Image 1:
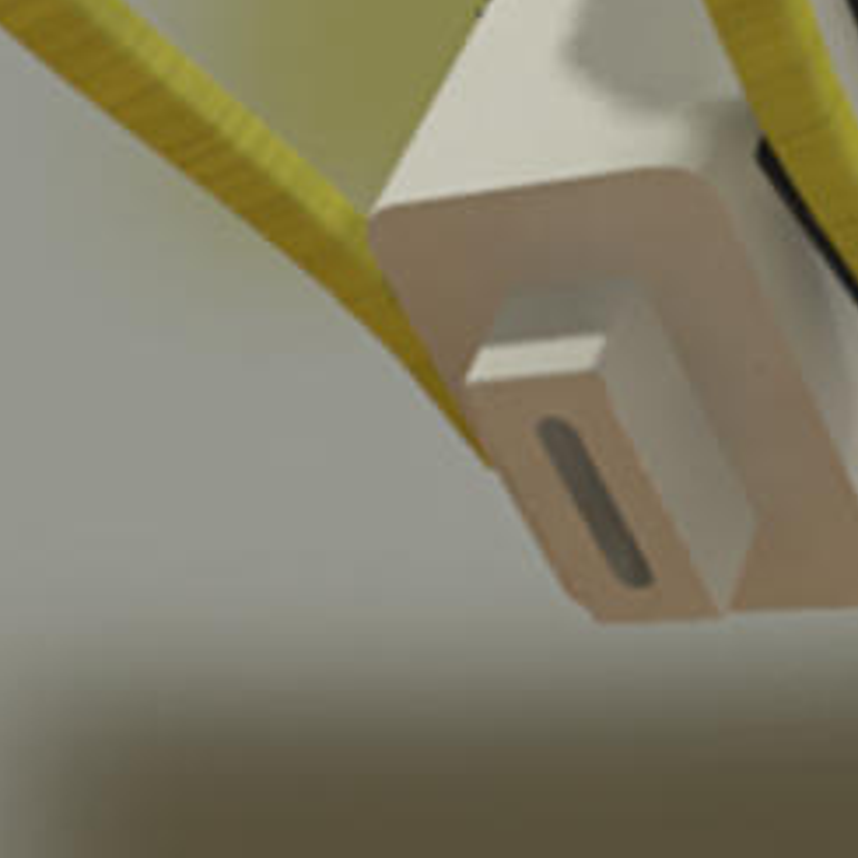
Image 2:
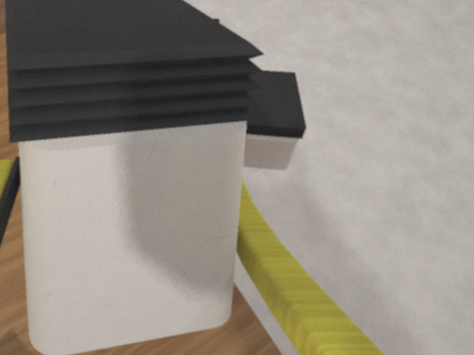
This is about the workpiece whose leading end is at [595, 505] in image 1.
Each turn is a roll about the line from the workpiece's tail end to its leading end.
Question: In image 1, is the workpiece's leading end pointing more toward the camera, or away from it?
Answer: Toward
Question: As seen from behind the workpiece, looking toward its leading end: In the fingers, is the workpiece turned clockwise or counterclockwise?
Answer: Counterclockwise
